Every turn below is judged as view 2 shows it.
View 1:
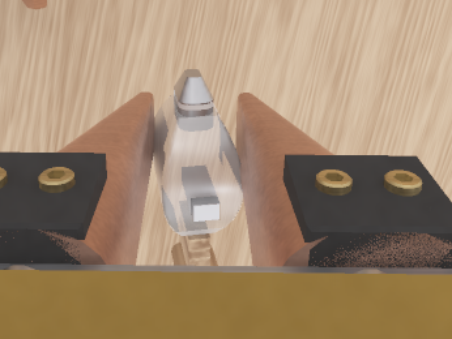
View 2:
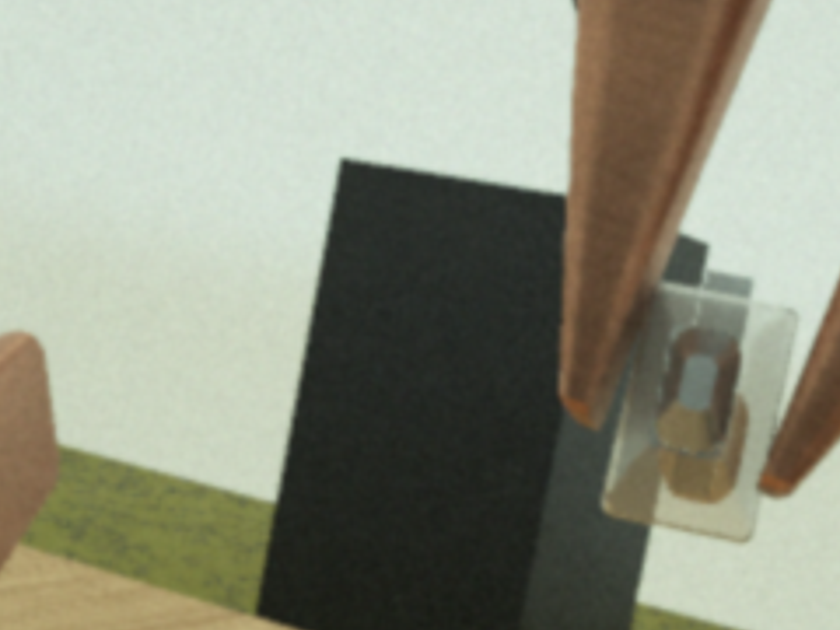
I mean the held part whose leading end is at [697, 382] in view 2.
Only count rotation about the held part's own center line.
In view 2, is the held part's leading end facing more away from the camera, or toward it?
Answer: Toward

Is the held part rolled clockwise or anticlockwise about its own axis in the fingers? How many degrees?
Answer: Anticlockwise, 10°
